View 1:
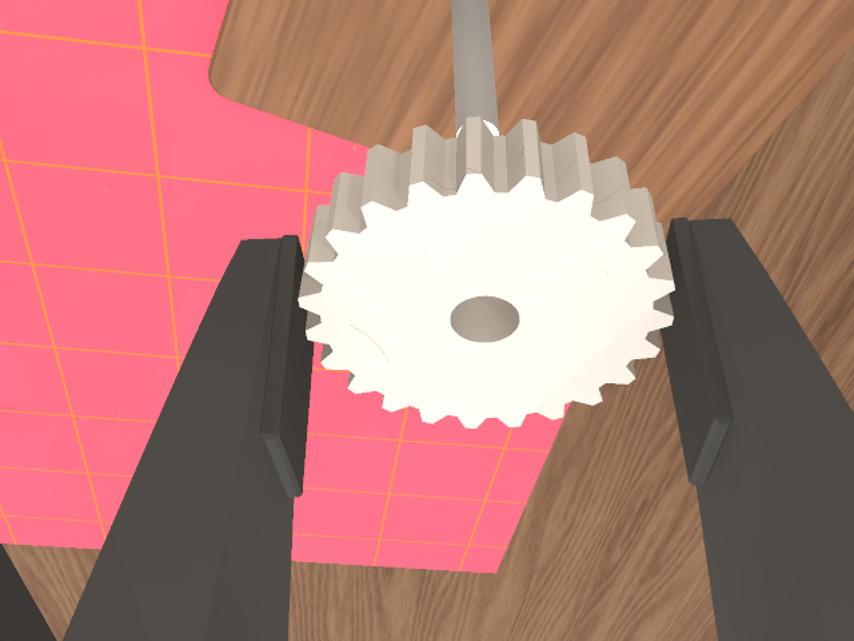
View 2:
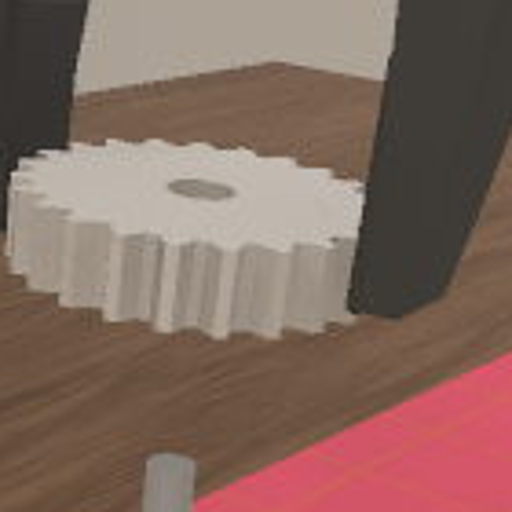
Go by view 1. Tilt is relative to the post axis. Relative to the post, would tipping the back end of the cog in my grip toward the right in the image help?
Yes

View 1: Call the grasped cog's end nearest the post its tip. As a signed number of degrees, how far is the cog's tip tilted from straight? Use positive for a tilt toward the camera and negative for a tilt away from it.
-2°

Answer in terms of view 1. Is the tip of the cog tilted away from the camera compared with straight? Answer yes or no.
yes

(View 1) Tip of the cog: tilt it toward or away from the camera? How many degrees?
Toward, 2°
